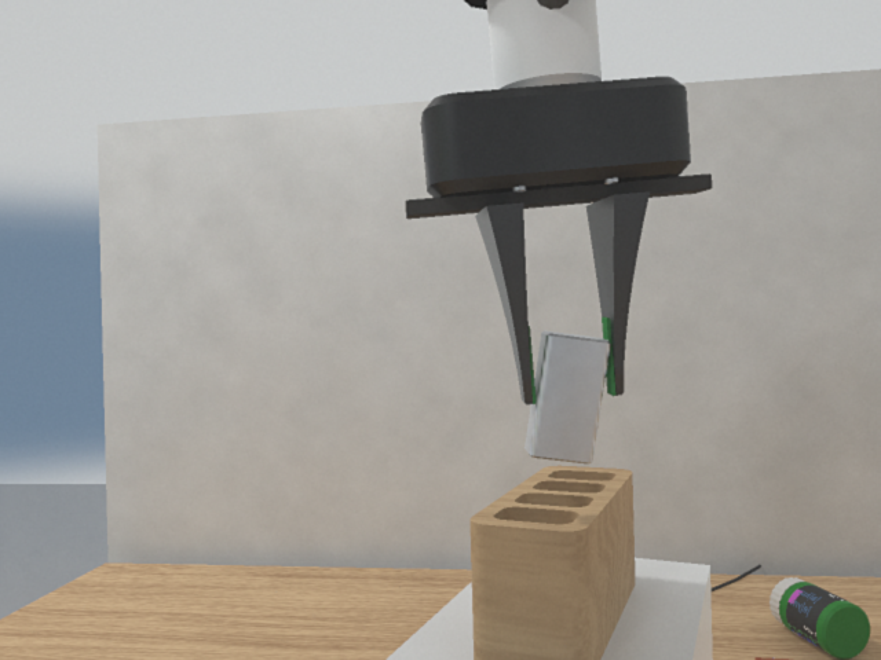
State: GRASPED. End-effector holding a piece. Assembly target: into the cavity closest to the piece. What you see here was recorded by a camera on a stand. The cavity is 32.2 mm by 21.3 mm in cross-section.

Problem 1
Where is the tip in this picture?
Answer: (557, 456)

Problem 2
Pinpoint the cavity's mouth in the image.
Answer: (536, 515)

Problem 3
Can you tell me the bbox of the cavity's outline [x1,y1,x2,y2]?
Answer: [493, 506, 579, 524]

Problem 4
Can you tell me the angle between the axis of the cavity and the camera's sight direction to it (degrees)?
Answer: 76°

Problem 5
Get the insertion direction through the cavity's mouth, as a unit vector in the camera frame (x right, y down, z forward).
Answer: [0.03, 1.00, 0.00]

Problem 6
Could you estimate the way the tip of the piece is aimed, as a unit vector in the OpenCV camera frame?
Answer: [-0.13, 0.99, 0.08]

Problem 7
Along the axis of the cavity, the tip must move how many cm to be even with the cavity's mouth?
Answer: 2.29 cm

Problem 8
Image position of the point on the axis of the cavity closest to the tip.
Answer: (534, 457)

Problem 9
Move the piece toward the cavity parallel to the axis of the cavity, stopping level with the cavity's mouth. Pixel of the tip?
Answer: (559, 514)

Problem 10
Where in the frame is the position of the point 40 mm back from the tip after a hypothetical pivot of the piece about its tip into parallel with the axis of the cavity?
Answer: (555, 356)

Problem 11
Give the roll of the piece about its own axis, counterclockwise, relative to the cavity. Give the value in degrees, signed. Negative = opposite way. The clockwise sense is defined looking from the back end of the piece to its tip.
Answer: +27

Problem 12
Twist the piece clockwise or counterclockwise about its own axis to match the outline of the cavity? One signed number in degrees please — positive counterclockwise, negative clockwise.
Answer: -27

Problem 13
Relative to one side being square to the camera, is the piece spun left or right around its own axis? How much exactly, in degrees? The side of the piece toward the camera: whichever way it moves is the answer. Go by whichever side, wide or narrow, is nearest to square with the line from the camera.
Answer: Right, 14°

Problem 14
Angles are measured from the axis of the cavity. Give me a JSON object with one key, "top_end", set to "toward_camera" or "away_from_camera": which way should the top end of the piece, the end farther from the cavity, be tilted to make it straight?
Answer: {"top_end": "away_from_camera"}

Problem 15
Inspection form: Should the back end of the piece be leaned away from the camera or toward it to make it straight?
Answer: The back end should be leaned 3° away from the camera.

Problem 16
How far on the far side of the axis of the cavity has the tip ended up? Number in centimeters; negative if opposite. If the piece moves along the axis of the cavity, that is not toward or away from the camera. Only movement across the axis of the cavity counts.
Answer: +0.18

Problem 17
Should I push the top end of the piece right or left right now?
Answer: Left

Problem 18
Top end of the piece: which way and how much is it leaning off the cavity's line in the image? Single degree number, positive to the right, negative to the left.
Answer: 10°
